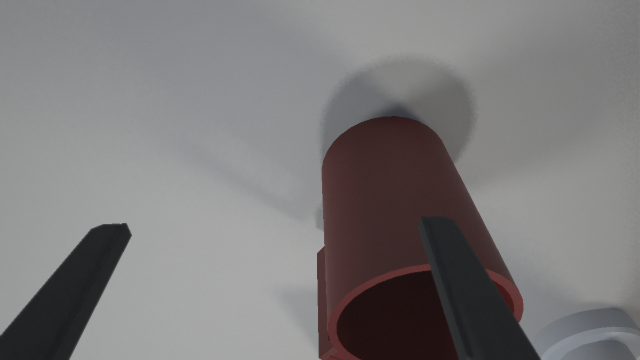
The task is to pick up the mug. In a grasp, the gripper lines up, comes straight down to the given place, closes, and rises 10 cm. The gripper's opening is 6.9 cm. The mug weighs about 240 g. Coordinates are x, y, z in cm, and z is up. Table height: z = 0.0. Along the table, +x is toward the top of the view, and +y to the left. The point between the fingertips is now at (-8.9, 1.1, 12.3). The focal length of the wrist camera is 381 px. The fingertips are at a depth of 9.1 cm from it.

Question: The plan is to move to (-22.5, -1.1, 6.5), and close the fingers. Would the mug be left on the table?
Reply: Yes

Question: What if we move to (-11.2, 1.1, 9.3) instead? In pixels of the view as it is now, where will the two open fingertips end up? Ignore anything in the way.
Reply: (183, 213) and (388, 209)

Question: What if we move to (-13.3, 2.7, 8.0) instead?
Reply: (163, 228) and (337, 225)

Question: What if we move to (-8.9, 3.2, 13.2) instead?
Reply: (15, 258) and (330, 251)

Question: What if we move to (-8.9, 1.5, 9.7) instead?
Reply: (147, 165) and (383, 160)

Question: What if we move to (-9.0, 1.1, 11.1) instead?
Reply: (148, 197) and (408, 192)

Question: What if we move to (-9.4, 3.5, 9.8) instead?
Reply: (84, 182) and (316, 177)
